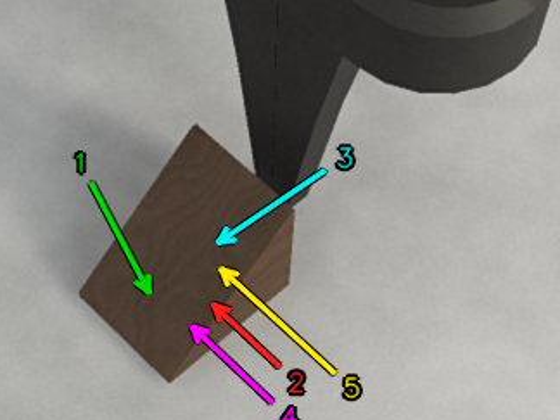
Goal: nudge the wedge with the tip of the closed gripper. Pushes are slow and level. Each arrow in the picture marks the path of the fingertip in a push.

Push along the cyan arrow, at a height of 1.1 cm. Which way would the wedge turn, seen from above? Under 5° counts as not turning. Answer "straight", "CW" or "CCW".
straight

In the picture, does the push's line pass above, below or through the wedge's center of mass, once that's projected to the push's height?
Through it

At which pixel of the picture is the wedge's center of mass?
(201, 252)

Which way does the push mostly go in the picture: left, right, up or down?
left

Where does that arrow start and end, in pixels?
From (323, 171) to (219, 242)
